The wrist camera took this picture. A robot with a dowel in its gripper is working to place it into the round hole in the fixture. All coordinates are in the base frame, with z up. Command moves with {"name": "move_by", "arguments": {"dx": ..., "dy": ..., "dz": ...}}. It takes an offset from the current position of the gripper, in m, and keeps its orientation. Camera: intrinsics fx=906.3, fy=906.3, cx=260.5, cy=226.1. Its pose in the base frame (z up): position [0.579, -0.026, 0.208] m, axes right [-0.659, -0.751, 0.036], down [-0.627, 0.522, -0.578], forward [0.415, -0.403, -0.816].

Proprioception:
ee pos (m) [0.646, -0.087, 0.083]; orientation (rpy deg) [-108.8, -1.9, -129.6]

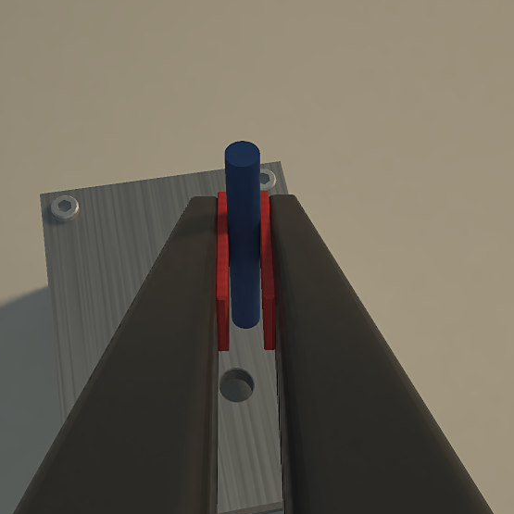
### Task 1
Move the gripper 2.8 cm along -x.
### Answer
{"name": "move_by", "arguments": {"dx": -0.028, "dy": 0.000, "dz": 0.000}}
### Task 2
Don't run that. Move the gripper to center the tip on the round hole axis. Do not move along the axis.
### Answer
{"name": "move_by", "arguments": {"dx": -0.001, "dy": 0.002, "dz": 0.000}}
